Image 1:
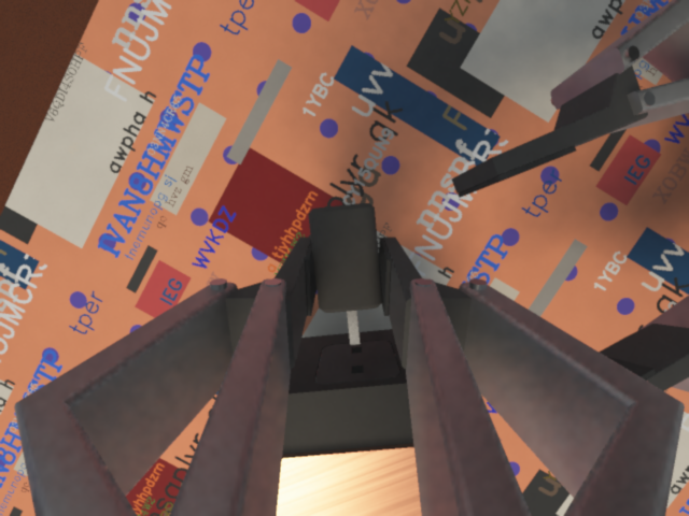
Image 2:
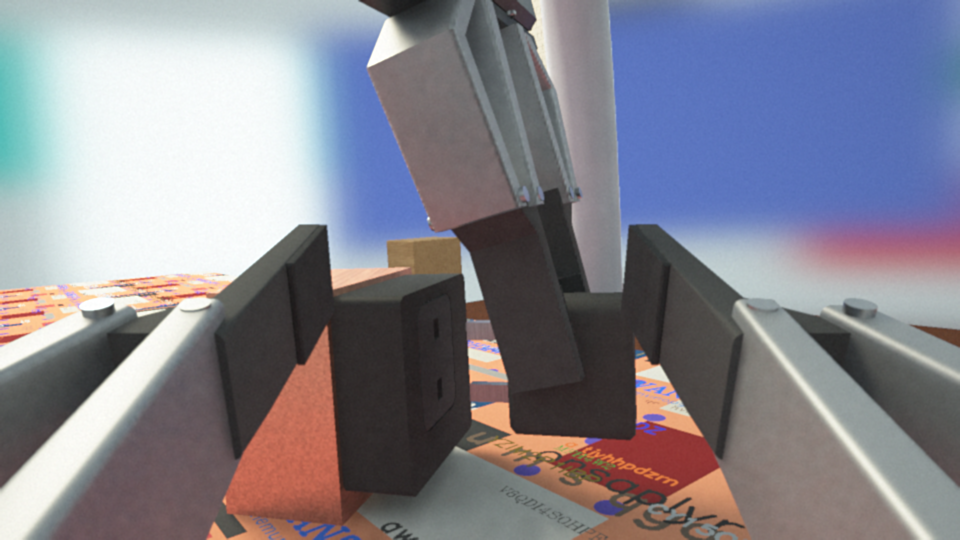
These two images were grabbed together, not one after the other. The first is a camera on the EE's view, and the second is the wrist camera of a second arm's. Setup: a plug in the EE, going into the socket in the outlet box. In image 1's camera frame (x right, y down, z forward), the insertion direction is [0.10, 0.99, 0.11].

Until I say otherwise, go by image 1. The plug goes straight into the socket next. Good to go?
Yes. It's lined up and straight, so push it straight in.
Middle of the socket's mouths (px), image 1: (356, 359)
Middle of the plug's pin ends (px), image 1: (354, 334)
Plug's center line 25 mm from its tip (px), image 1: (349, 280)
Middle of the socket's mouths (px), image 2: (438, 359)
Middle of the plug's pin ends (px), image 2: (468, 360)
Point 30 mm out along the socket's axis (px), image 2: (519, 360)
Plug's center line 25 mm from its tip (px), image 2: (538, 362)
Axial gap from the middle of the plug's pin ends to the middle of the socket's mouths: 11.6 mm
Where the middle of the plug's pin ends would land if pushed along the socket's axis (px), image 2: (437, 360)
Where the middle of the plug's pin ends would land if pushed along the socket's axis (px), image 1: (357, 358)
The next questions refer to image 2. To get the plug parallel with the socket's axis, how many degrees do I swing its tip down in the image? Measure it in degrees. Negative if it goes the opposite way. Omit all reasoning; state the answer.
0
